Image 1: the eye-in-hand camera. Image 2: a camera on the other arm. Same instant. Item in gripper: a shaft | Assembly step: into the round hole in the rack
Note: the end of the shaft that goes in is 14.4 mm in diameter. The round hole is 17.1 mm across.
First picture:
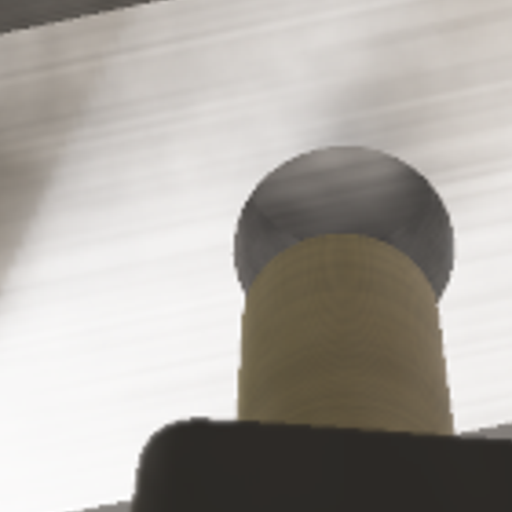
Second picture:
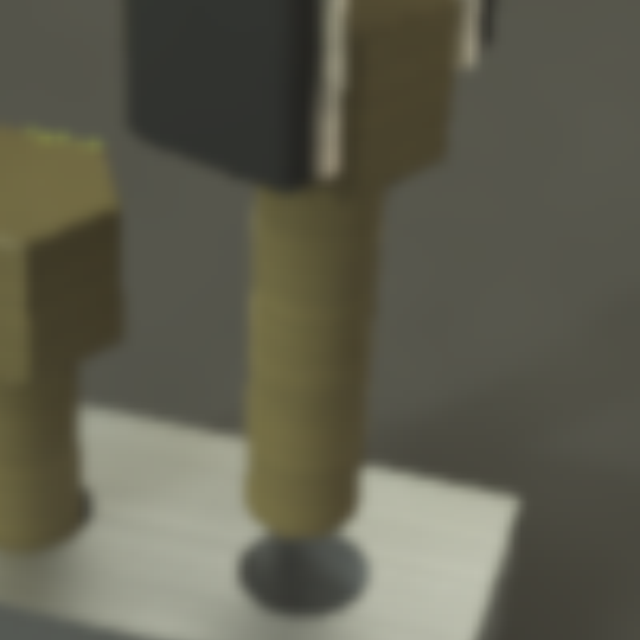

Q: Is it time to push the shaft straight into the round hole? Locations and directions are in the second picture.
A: Yes. It's lined up and straight, so push it straight in.
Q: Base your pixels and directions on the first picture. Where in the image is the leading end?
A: (340, 326)
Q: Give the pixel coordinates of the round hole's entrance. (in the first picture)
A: (344, 250)
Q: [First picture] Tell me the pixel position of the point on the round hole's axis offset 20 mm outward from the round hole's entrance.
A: (348, 361)
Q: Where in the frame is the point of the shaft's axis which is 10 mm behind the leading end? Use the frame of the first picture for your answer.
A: (343, 387)
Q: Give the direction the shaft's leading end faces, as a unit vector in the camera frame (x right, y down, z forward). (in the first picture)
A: [-0.01, -0.26, 0.97]
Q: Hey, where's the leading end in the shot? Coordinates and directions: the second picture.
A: (302, 499)
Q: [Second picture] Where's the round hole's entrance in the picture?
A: (304, 570)
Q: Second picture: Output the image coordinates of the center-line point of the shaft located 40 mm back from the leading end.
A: (318, 227)
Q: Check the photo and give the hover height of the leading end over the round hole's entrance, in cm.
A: 1.24 cm
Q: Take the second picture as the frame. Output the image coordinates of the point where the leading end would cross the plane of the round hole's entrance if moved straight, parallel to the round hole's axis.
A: (298, 573)
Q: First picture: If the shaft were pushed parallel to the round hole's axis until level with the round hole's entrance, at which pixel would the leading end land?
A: (338, 260)
